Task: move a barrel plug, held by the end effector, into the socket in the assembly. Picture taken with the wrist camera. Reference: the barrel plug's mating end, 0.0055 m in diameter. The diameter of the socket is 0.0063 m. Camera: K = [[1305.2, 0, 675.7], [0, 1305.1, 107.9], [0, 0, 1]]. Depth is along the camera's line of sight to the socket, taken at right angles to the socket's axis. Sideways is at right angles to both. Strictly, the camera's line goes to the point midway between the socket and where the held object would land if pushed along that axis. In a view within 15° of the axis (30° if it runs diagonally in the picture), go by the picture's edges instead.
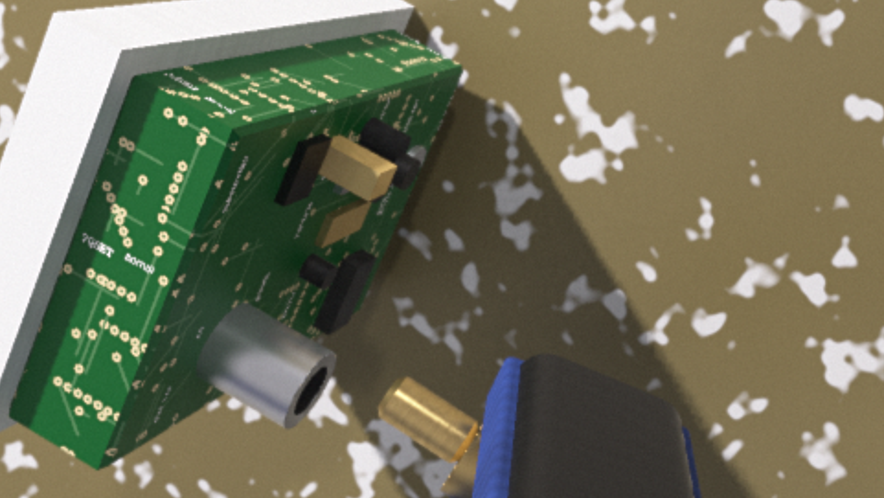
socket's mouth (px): (310, 390)
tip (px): (387, 392)
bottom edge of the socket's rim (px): (295, 414)
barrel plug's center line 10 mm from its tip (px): (461, 441)
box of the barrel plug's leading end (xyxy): [377, 378, 397, 407]
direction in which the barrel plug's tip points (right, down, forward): [-0.83, -0.55, -0.01]
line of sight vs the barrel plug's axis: 87°

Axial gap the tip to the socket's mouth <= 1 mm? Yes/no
no
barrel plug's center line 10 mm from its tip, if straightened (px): (463, 436)
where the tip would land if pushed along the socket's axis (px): (324, 356)

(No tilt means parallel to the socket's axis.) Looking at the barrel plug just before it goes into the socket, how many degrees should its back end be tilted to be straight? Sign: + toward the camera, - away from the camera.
+10°

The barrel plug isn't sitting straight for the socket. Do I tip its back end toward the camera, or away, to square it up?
Toward

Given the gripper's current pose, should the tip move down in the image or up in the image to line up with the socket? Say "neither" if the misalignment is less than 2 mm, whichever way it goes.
down

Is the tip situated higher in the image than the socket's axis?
yes

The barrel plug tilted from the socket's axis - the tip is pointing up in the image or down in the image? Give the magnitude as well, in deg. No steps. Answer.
up, 3°

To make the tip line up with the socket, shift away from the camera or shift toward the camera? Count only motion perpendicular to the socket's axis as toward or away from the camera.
away
